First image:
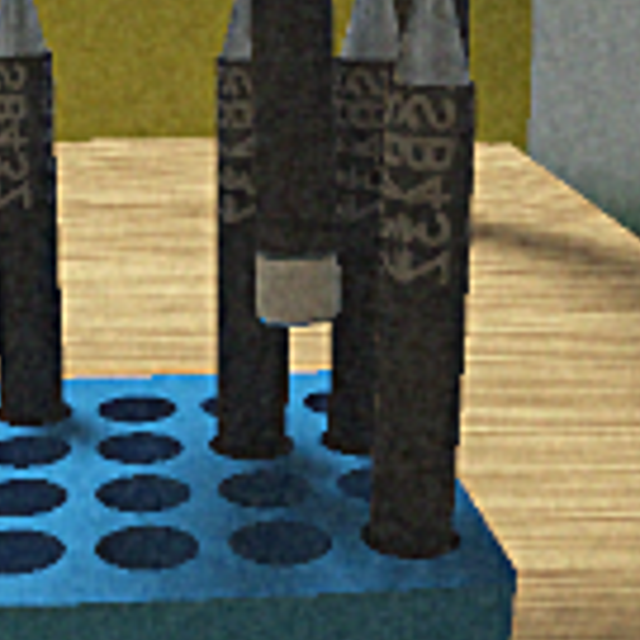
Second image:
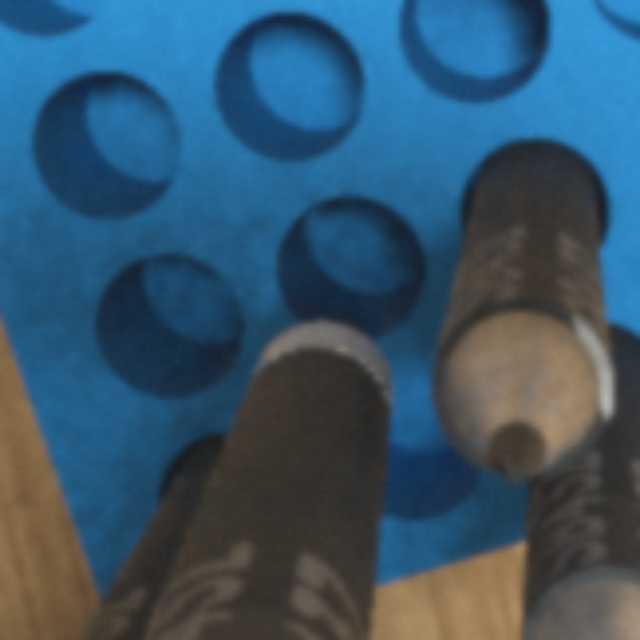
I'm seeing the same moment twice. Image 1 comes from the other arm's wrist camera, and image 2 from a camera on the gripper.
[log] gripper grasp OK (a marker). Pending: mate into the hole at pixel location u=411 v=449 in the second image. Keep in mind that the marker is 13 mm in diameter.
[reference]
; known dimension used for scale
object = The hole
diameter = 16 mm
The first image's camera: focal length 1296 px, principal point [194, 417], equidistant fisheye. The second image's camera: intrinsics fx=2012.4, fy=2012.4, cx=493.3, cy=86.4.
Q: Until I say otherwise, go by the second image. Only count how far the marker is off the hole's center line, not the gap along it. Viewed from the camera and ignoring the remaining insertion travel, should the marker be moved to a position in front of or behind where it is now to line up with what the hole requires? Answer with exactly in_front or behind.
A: behind
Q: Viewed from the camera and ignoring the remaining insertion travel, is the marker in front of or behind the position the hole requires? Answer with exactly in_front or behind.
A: in_front
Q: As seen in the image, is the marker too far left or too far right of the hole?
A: Too far left
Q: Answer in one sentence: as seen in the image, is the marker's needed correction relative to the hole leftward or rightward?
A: Its needed correction is rightward.
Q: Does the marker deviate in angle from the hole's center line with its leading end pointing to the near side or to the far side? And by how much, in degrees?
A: Far side, 3.4°
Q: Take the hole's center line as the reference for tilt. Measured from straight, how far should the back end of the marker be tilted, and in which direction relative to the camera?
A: 3.4°, away from the camera
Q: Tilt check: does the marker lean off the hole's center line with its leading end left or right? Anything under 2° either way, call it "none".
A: Left
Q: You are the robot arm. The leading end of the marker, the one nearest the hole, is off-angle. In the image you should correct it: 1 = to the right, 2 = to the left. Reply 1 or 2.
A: 1
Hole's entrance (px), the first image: [384, 484]
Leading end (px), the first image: [297, 319]
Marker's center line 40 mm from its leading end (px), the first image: [292, 67]
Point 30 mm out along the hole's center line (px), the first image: [391, 314]
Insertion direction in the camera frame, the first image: [0.01, 0.94, 0.35]
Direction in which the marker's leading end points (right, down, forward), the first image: [0.03, 0.96, 0.28]
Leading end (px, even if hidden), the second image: [323, 390]
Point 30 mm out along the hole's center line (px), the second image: [387, 545]
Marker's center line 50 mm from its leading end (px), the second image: [281, 559]
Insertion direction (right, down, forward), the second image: [0.03, -0.12, 0.99]
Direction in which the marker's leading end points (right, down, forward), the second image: [-0.03, -0.08, 1.00]
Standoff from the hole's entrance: 29.9 mm
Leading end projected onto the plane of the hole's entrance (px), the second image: [356, 315]
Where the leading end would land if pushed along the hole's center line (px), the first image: [294, 490]
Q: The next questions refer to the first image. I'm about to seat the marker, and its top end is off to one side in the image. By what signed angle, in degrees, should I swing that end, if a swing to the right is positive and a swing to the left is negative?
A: 1.9°
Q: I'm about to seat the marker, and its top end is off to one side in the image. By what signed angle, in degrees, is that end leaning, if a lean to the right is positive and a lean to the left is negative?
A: -1.9°
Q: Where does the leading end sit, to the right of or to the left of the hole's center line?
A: Left
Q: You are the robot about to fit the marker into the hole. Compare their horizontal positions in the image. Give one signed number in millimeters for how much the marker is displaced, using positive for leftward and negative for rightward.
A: +15.2 mm
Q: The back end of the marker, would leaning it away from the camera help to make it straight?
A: No
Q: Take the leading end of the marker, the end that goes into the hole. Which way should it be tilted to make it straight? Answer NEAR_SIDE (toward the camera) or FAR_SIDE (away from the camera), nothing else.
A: FAR_SIDE
